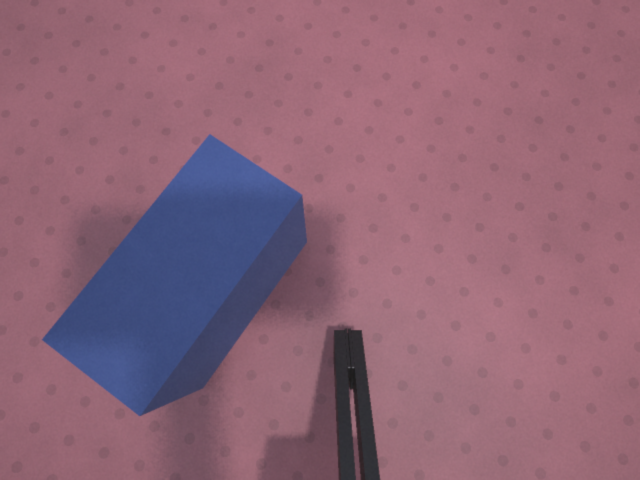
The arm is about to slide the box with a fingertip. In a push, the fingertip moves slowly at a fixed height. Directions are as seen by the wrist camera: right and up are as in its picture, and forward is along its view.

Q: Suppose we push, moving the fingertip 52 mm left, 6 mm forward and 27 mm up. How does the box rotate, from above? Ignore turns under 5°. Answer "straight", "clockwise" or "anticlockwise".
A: anticlockwise

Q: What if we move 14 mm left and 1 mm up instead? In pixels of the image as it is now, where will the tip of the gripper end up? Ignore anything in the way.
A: (305, 335)
